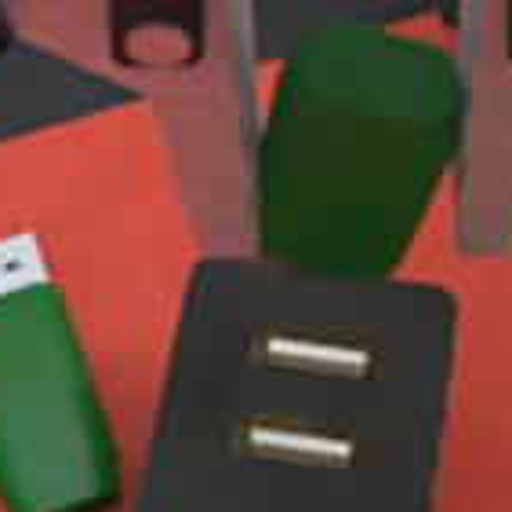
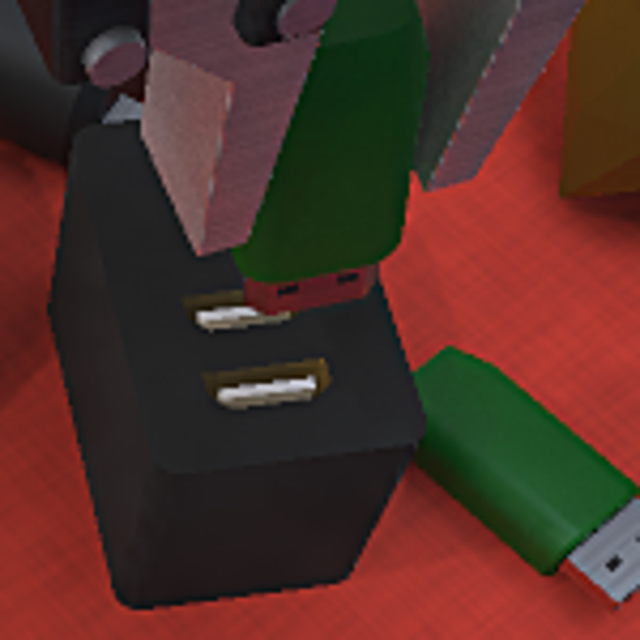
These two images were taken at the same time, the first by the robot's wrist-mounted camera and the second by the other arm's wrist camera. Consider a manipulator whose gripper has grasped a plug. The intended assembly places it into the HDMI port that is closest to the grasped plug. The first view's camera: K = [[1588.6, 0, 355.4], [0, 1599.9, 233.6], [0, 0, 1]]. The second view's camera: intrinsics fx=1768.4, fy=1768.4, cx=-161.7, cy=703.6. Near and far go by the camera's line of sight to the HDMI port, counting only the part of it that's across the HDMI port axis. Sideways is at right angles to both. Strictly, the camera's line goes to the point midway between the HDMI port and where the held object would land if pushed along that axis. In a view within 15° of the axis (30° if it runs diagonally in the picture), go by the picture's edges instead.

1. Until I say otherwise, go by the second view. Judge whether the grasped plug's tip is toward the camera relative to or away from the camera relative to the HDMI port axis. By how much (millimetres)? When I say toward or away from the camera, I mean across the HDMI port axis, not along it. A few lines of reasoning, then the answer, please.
The second view: tip at x=310, y=291, HDMI port at x=269, y=384
The first view: tip at x=314, y=263, HDMI port at x=317, y=349
Let g be the gap along the axis, d the offset away from the second view's camera, and s the offset to the right in the second view
s ≈ 0.8 mm
In the second view it looks 10.5 mm out along the axis: 0.6 g + 0.8 d = 10.5
In the first view it looks 9.0 mm out along the axis: 0.39 g - 0.65 d + 0.65 s = 9.0
Solving: g = 19.4 mm, d = -1.4 mm
Answer: 1.4 mm toward

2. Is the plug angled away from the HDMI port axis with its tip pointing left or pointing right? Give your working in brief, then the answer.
Tip at x=310, y=291
30 mm back along its center line: x=327, y=94
If it were straight, that would be at x=386, y=86
The difference has a component of 53.0 px left
At about 11.09 px/mm, that's 53.0 / 11.09 = 4.8 mm
Its rear end leans asin(4.8 / 30) = 9° that way, so its tip points right
Answer: Right

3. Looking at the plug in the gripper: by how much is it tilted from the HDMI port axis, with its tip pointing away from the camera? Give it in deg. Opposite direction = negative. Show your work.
If it were straight, the plug would be seen about 40° from end-on
It's seen about 36° from end-on
Its rear end leans 40 - 36 = 4° toward the camera, so its tip points away from the camera
Answer: 4

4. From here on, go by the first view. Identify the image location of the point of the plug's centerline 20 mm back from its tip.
x=343, y=180

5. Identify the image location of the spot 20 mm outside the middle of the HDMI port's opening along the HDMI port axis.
x=310, y=275

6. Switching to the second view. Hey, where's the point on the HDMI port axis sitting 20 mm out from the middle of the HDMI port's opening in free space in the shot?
x=308, y=276

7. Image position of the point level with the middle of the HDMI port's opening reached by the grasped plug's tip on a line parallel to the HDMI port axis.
x=272, y=396

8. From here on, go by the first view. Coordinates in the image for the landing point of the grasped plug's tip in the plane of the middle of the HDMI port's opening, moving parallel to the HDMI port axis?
x=320, y=336

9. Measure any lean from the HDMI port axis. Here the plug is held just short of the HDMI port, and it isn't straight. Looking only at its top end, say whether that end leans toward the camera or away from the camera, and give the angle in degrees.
Toward the camera, 3°

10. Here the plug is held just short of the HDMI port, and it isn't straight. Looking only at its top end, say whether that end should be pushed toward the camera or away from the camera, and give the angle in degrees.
Away from the camera, 3°
